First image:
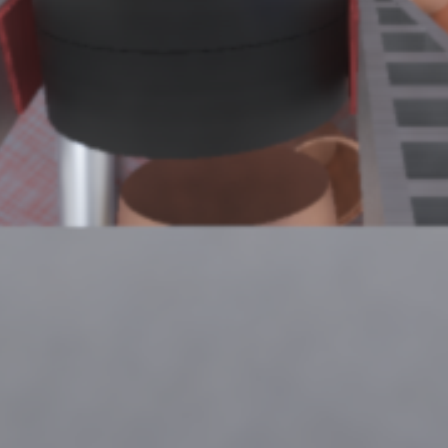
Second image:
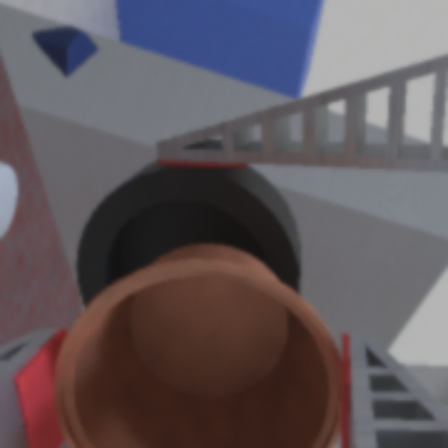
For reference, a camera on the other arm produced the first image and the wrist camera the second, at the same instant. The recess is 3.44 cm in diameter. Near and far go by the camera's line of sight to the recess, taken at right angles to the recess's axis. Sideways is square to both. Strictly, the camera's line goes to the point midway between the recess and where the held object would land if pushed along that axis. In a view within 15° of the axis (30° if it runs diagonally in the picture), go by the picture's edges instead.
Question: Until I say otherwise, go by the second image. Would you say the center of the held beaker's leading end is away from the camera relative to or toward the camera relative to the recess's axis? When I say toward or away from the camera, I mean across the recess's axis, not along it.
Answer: Away

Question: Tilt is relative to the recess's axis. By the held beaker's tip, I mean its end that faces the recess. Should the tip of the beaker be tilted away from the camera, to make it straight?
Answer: No

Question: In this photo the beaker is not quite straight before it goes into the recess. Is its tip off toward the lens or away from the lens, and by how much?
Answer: Away from the lens, 2.5°

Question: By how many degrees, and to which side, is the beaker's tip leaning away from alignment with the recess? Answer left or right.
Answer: 5.0 degrees, left

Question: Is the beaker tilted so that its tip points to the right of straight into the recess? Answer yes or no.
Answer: no
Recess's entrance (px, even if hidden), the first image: (202, 90)
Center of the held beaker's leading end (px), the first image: (227, 179)
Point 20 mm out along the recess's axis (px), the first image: (208, 200)
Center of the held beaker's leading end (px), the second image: (210, 325)
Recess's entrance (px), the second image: (189, 283)
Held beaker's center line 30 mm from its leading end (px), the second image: (204, 394)
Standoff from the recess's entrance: 13 mm
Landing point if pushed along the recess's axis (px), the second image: (218, 303)
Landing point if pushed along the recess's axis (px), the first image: (224, 104)

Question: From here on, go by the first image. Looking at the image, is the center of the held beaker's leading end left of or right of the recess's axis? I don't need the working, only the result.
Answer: Right

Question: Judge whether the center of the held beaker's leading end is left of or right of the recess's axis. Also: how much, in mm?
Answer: Right, 3 mm

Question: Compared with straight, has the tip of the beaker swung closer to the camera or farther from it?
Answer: farther
